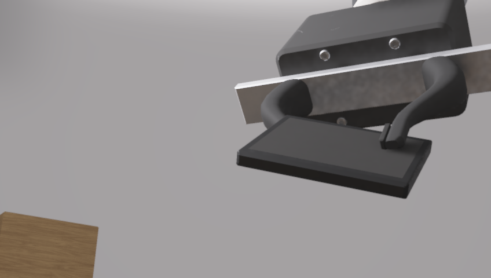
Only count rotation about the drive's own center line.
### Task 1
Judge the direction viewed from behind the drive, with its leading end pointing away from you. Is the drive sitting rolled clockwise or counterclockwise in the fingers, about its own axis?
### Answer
counterclockwise
